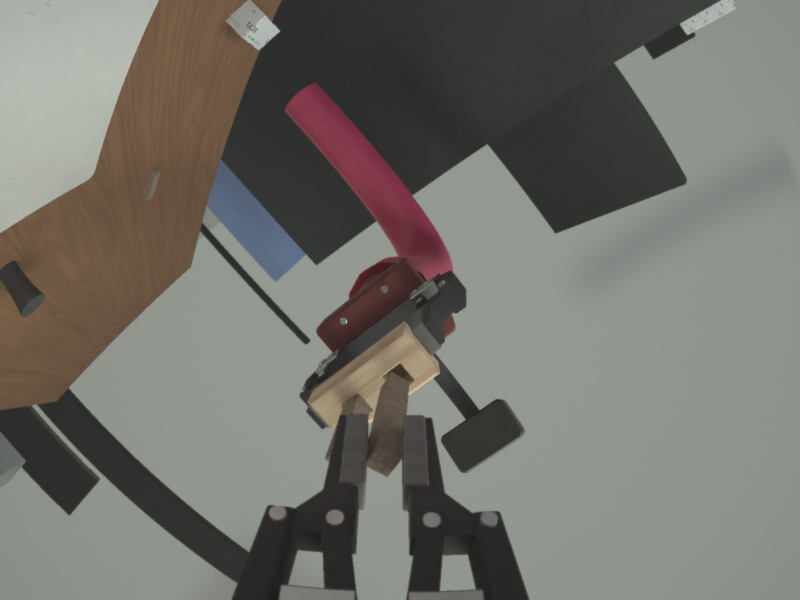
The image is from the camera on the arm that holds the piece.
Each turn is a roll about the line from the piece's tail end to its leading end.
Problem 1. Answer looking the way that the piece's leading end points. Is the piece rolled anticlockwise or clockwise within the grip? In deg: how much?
Clockwise, 29.5°
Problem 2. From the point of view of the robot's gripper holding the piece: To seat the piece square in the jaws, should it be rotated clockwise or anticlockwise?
Anticlockwise
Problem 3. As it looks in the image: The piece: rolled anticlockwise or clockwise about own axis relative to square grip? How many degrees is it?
Clockwise, 29.5°
